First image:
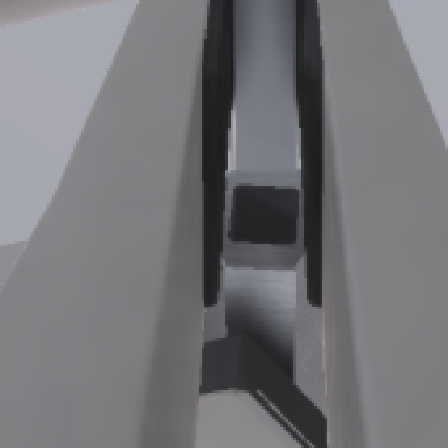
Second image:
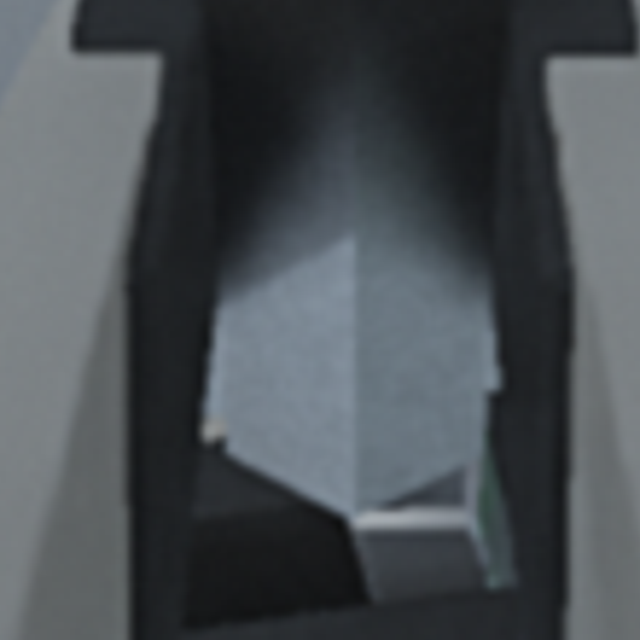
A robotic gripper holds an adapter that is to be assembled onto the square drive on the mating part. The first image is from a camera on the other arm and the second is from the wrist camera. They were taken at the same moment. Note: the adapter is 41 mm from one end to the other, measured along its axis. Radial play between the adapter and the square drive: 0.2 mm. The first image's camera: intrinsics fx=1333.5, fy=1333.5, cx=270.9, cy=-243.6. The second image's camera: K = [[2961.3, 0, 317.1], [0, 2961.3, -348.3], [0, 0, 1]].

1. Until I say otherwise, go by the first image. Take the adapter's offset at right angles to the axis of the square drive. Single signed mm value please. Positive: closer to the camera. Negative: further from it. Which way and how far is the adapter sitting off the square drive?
1.9
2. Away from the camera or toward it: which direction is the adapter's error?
Toward the camera.
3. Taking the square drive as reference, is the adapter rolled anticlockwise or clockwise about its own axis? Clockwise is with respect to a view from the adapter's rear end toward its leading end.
Anticlockwise
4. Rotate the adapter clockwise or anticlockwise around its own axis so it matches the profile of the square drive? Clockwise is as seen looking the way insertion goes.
Clockwise
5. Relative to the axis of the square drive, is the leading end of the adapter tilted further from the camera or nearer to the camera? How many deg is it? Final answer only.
10° nearer
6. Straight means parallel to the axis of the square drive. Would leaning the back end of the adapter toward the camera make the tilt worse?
No
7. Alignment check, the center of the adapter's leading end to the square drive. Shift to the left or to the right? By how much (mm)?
0.1 mm right
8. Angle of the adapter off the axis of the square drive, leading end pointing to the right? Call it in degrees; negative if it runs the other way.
0
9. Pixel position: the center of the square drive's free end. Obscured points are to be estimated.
(265, 153)
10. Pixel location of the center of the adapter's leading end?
(264, 214)
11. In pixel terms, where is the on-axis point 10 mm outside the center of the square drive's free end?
(265, 229)
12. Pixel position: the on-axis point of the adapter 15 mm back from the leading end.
(265, 303)
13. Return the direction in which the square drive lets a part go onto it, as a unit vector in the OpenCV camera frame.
[0.00, -0.91, -0.42]
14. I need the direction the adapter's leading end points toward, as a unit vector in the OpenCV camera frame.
[-0.01, -0.82, -0.57]
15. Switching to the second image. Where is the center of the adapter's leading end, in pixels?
(355, 394)
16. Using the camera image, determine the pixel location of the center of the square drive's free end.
(414, 462)
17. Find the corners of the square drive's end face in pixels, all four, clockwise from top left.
(365, 417), (471, 414), (465, 510), (356, 511)
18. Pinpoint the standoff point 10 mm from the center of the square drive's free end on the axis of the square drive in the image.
(381, 344)
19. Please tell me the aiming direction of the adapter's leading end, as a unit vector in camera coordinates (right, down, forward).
[0.01, 0.74, 0.67]
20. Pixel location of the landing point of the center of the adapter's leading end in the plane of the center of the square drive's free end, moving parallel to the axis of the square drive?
(376, 464)
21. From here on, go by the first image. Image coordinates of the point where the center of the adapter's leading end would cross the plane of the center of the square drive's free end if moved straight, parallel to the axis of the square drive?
(264, 166)
